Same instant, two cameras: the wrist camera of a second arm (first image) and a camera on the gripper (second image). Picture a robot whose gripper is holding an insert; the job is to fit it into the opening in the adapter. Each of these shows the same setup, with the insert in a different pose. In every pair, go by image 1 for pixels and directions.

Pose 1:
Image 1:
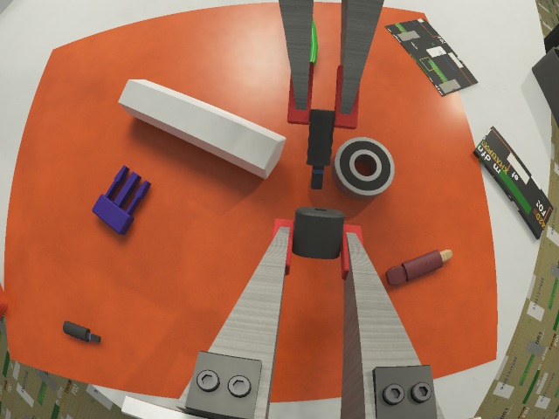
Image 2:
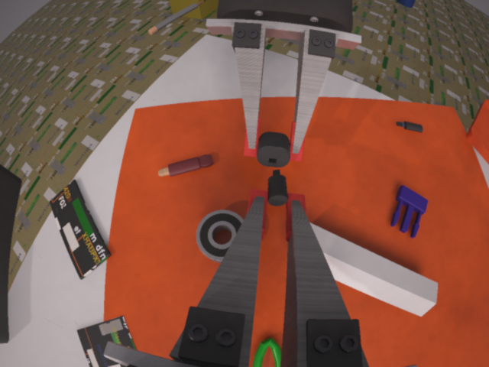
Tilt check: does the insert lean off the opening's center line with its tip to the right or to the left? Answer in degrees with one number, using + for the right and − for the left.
0
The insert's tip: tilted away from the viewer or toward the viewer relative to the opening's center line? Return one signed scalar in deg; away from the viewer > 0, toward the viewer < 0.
13

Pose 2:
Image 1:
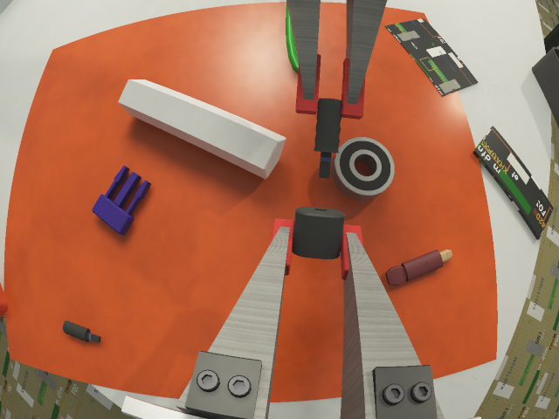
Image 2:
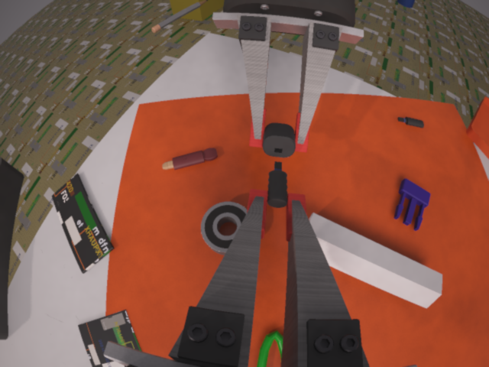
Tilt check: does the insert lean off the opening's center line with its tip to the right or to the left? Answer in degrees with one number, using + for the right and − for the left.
0
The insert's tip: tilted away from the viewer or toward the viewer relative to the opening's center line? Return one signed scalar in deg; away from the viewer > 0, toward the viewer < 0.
0
